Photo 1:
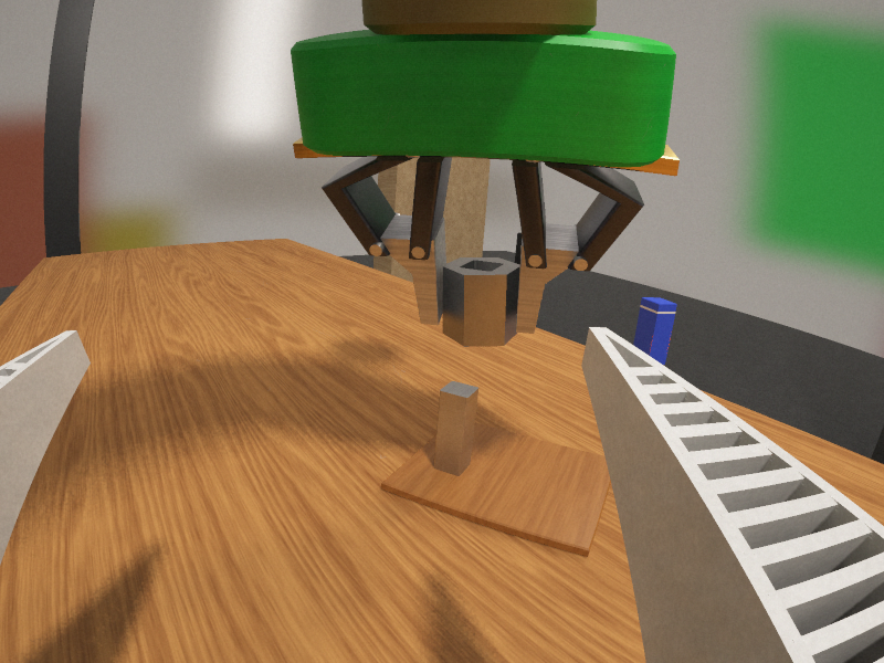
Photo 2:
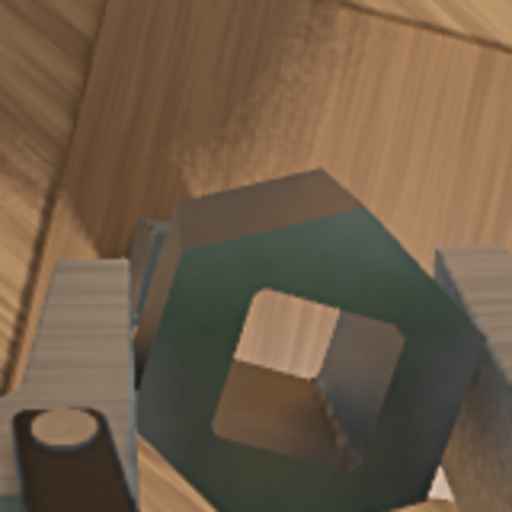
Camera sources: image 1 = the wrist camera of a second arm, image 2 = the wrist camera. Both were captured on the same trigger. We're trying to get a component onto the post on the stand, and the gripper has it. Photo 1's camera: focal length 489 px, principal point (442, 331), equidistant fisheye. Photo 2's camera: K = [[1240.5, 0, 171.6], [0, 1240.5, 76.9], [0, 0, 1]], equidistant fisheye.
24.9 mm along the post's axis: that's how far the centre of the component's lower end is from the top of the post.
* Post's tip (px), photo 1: (459, 389)
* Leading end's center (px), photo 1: (480, 333)
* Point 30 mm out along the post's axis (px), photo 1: (466, 319)
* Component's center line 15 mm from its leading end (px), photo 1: (481, 297)
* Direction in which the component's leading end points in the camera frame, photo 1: [0.01, 0.92, 0.38]
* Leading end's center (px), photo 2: (276, 306)
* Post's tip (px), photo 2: (193, 291)
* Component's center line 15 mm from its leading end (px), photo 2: (292, 343)
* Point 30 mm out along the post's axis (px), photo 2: (221, 323)
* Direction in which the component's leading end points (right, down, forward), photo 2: [-0.01, -0.04, 1.00]
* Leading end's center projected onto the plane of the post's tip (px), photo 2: (244, 283)
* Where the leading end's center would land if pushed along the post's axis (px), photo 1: (475, 390)
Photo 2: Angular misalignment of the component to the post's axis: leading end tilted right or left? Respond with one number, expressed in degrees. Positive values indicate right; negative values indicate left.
4
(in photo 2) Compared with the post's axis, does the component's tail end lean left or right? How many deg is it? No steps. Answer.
4° left
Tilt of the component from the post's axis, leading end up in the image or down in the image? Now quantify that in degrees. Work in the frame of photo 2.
6° up
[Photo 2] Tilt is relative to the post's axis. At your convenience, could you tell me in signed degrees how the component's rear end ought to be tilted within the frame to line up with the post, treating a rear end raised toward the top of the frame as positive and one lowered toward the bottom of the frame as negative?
+6°
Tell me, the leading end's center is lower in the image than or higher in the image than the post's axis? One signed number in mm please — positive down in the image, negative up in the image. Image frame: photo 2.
-1.0
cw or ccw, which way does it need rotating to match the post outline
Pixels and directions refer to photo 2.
ccw
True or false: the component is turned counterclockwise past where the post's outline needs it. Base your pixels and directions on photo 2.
False
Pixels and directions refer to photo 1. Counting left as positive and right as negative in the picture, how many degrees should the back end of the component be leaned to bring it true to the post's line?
-4°
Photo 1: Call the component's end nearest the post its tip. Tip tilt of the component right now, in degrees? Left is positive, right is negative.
-4°
